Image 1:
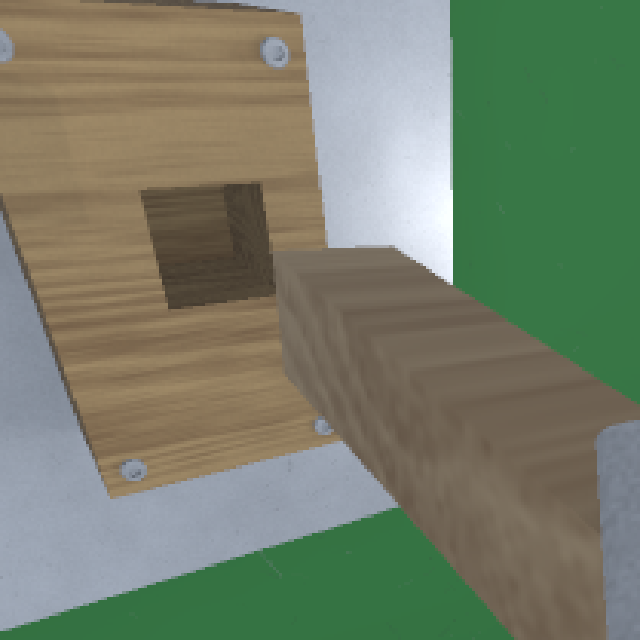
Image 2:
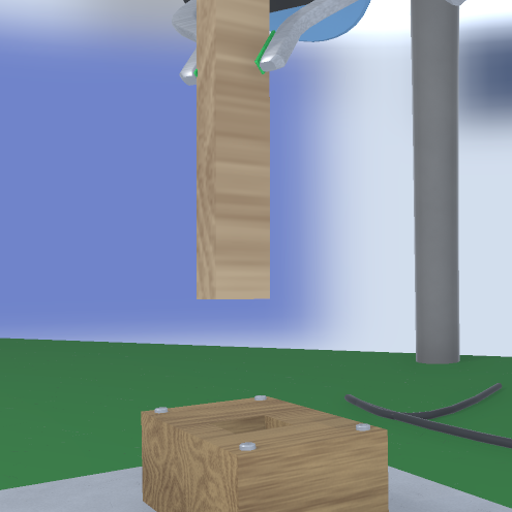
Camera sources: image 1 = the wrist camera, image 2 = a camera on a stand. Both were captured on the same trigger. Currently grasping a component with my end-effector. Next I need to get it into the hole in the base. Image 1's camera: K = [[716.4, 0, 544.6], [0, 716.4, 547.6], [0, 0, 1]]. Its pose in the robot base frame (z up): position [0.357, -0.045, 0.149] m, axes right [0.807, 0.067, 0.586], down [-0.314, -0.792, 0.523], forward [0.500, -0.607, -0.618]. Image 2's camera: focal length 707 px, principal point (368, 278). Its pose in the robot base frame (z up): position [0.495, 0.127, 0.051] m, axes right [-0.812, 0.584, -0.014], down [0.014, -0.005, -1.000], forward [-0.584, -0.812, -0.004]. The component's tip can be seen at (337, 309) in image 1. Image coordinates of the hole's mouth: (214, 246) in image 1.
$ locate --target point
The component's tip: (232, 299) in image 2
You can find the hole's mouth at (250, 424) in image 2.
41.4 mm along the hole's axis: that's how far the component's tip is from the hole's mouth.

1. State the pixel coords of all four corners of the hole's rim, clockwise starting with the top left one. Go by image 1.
(138, 189), (261, 182), (278, 295), (169, 310)
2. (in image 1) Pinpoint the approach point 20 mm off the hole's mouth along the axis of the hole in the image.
(251, 278)
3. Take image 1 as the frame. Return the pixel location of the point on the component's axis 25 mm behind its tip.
(412, 374)
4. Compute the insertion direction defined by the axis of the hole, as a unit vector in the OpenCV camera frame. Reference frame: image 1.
[-0.59, -0.52, 0.62]
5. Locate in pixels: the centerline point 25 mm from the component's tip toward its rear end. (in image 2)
(232, 221)
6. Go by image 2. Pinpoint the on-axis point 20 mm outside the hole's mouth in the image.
(249, 363)
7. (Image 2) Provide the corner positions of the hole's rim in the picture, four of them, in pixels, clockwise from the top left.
(209, 423), (264, 415), (293, 425), (235, 433)
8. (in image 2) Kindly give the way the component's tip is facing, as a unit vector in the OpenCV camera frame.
[0.00, 1.00, -0.02]
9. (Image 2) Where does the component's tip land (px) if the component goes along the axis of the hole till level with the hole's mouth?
(234, 426)
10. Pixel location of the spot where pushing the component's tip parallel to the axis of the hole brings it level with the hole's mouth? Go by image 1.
(247, 239)
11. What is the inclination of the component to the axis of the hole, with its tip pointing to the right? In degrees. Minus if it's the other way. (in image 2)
-0.8
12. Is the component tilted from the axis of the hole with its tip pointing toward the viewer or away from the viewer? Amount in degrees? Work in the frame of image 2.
1.3° toward
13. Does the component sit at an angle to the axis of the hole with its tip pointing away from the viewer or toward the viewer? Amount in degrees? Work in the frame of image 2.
1.3° toward
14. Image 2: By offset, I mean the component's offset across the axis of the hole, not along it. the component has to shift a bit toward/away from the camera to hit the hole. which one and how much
away, 3.2 mm
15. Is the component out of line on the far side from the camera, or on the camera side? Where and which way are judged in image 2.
On the camera side, 3.2 mm.
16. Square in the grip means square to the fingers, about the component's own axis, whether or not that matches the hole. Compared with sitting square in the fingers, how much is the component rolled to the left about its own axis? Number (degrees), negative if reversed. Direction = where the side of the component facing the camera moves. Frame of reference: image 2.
30.2
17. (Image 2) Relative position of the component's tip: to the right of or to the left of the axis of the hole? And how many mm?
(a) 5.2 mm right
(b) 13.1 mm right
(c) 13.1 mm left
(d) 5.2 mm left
d
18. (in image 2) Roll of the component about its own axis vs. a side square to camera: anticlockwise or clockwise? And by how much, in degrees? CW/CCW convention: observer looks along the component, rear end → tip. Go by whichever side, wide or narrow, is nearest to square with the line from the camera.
21.8° anticlockwise
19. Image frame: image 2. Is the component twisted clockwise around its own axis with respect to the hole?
yes
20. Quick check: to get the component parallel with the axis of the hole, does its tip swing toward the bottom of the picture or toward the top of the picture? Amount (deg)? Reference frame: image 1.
0.8° down
